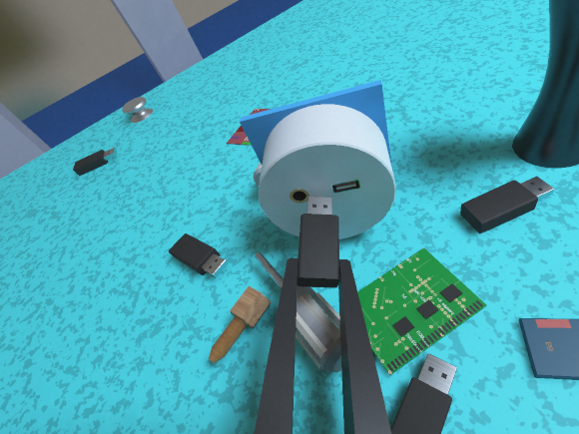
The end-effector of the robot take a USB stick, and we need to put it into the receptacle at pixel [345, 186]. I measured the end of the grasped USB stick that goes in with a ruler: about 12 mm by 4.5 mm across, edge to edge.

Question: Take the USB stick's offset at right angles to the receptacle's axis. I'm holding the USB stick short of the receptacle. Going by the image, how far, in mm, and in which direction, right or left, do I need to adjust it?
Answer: 12.9 mm, right
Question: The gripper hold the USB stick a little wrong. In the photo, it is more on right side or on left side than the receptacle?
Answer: Left side
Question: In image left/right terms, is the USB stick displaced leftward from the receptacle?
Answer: Yes
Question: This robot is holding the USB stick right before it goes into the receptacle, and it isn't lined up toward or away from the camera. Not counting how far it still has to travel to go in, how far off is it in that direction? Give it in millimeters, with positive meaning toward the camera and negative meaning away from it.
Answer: -5.4 mm
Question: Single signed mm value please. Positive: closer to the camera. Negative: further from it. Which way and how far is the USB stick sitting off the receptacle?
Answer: -5.4
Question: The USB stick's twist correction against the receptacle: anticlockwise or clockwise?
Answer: The twist correction is anticlockwise.
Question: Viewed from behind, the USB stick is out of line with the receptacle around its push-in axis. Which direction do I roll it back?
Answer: Counterclockwise
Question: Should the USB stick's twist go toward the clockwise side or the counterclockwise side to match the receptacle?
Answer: counterclockwise
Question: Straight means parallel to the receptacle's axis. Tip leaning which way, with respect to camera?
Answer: Toward the camera.
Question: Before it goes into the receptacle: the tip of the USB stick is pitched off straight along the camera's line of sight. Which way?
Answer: Toward the lens
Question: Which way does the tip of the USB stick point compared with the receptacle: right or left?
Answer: Right
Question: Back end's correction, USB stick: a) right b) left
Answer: a
